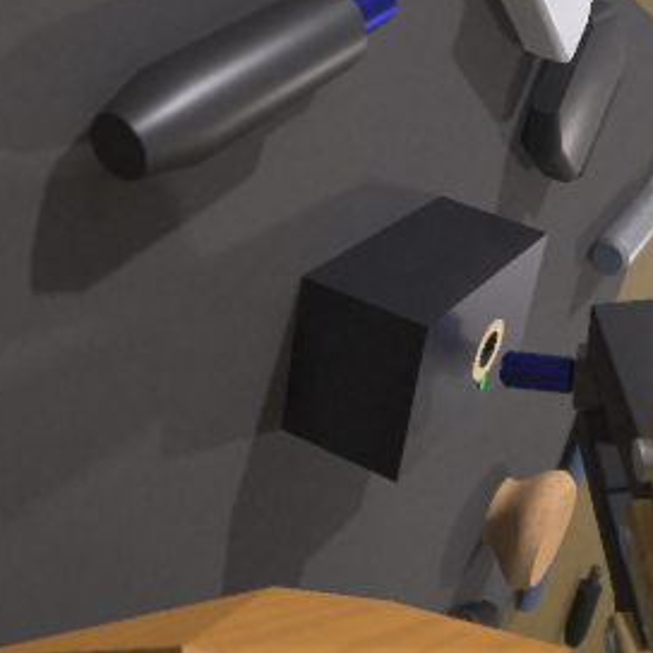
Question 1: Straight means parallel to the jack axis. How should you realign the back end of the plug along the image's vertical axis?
Tilt it down

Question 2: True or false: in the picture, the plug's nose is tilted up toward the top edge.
False

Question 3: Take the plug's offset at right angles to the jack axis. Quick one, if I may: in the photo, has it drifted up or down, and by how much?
Down, 1.8 mm

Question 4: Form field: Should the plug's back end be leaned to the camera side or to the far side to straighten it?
The back end should be leaned 6° to the camera side.

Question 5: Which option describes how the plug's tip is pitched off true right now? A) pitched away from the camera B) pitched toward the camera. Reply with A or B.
B
